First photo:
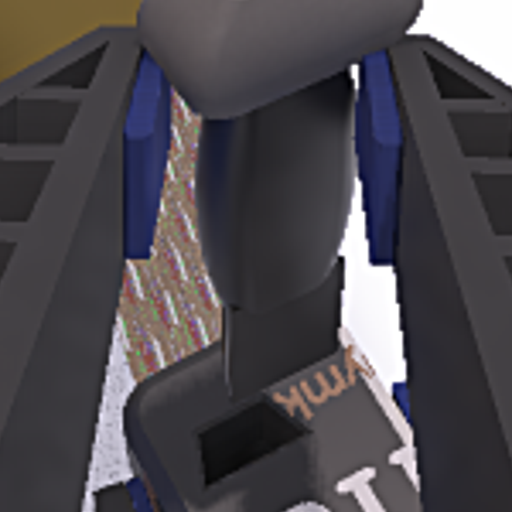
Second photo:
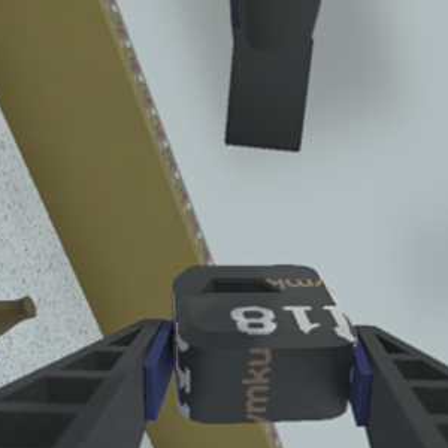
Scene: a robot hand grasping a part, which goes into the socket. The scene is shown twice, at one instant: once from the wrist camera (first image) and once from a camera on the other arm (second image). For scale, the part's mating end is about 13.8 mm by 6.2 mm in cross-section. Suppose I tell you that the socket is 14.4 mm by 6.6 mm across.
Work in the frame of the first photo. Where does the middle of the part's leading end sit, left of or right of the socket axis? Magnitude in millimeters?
3.1 mm right
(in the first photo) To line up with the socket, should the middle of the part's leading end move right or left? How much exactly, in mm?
3.1 mm left
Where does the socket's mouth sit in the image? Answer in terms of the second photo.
[239, 285]
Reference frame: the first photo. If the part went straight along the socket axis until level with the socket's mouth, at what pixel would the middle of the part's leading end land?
[267, 439]
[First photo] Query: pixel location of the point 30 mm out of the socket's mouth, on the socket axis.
[243, 347]
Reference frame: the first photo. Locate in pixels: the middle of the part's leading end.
[271, 359]
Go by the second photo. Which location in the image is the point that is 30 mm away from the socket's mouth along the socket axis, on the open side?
[244, 130]
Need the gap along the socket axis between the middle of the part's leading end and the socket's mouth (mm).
27.4
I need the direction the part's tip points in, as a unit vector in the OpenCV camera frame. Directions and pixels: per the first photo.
[0.00, 0.63, 0.78]
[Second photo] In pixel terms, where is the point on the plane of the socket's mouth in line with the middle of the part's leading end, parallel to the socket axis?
[253, 288]
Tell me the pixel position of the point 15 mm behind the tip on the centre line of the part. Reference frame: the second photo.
[268, 59]
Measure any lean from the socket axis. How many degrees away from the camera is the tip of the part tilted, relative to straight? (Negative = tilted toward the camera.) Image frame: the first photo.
-9°
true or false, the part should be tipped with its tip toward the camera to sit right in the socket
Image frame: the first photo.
false
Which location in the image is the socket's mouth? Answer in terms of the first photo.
[243, 436]
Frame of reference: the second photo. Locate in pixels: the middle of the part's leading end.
[259, 147]
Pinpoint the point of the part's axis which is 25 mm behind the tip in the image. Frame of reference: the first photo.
[275, 230]
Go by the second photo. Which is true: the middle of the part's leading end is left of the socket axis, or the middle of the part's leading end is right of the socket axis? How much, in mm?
2.8 mm right
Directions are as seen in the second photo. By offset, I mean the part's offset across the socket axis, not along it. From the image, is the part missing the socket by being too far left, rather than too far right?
No
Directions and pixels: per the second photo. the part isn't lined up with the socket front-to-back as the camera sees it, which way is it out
forward, toward the camera
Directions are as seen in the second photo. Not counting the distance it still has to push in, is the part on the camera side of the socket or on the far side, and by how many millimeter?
On the camera side, 1.4 mm.
